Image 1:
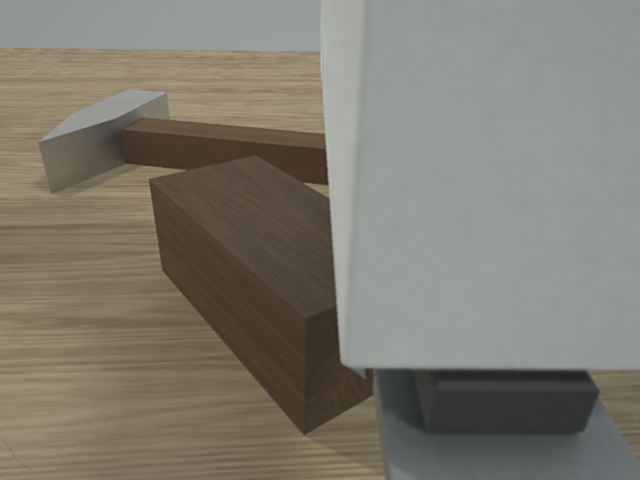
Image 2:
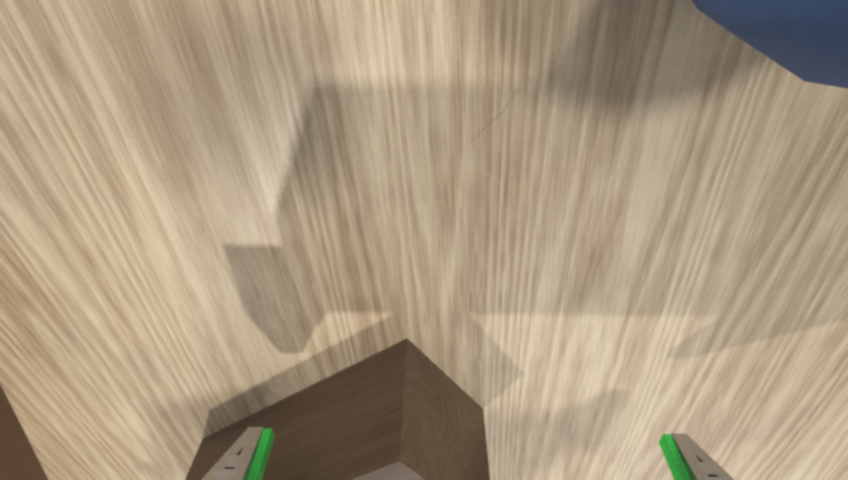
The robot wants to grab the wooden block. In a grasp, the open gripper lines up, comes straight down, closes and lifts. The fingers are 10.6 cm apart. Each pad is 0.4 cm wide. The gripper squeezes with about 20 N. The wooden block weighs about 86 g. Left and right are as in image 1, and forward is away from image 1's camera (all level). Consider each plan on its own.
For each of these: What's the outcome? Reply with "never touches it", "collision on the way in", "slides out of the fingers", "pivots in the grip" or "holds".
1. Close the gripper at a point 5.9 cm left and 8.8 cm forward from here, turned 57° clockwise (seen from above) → never touches it
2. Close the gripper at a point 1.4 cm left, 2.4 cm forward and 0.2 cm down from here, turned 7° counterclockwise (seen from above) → slides out of the fingers
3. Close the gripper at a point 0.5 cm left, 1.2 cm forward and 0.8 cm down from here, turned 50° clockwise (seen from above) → holds
